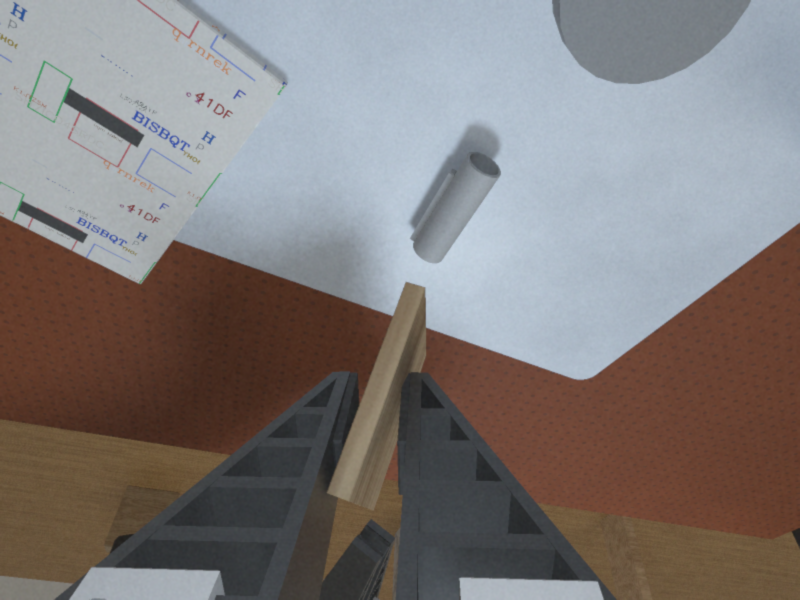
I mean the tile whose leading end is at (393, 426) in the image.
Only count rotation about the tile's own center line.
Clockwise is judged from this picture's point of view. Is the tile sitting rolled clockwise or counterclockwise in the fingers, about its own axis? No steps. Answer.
Clockwise
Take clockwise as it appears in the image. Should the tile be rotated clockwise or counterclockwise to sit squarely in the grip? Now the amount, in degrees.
Counterclockwise, 18°
